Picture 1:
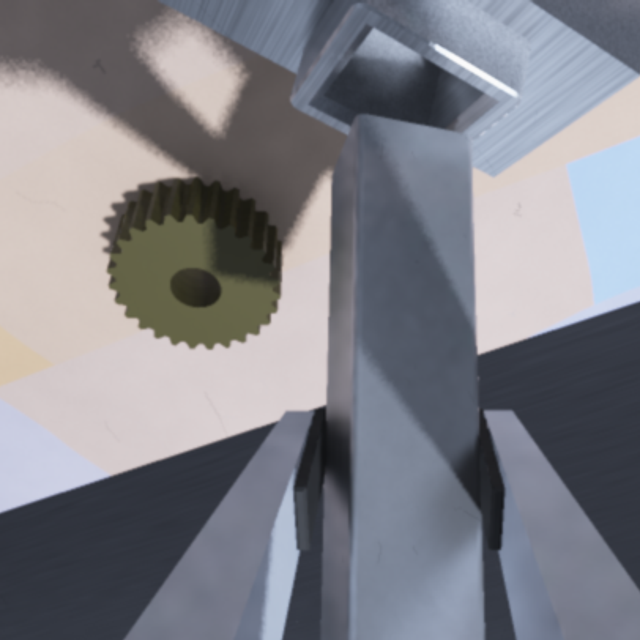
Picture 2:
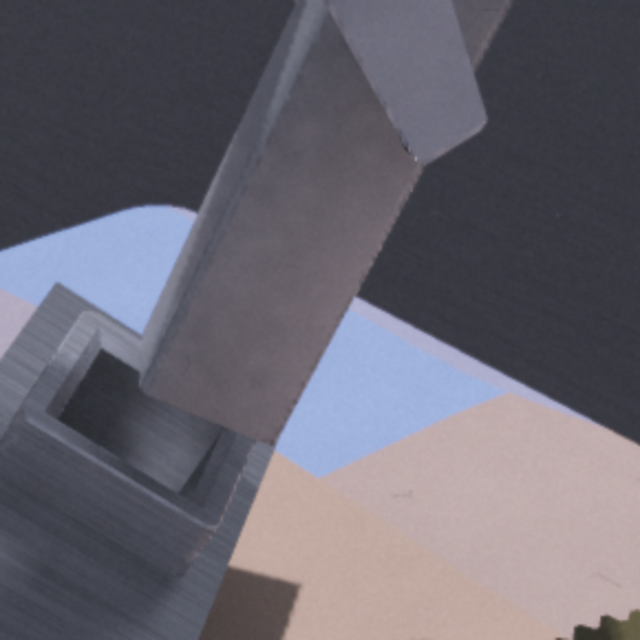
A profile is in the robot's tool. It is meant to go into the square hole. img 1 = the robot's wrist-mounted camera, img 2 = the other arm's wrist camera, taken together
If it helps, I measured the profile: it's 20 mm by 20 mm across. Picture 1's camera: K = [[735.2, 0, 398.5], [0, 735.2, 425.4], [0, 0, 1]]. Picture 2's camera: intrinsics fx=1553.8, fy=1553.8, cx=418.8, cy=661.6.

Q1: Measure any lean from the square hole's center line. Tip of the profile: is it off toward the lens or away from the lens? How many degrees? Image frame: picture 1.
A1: Away from the lens, 2°
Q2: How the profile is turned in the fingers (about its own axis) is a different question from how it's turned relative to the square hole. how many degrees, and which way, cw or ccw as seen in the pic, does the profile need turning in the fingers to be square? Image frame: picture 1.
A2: 17° ccw
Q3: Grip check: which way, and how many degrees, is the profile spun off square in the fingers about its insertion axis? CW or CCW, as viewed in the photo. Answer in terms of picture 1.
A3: CW 17°
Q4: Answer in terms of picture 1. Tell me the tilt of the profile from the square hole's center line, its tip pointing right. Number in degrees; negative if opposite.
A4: -12
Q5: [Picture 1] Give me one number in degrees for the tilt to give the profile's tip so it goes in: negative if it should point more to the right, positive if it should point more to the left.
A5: -12°
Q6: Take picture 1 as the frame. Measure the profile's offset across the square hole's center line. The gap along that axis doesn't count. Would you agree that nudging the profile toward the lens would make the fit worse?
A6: No
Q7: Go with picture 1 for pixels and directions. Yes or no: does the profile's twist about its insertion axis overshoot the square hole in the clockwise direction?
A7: No
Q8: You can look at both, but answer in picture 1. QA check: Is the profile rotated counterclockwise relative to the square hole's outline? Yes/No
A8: Yes
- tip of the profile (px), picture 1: x=398, y=158
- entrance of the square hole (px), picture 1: x=399, y=103
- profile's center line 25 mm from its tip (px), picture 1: x=398, y=293
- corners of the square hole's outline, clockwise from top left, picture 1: x=372, y=36, x=484, y=101, x=421, y=156, x=320, y=104
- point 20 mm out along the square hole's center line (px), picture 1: x=373, y=209
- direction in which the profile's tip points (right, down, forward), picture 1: [0.00, -0.97, 0.23]
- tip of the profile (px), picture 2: x=208, y=387
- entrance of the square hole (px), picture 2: x=149, y=414
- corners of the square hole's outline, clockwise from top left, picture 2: x=106, y=338, x=230, y=416, x=195, y=494, x=60, y=412
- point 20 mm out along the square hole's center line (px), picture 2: x=217, y=310
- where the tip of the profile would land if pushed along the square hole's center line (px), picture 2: x=187, y=418
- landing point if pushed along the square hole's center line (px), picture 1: x=406, y=127
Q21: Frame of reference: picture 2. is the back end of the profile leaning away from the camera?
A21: yes
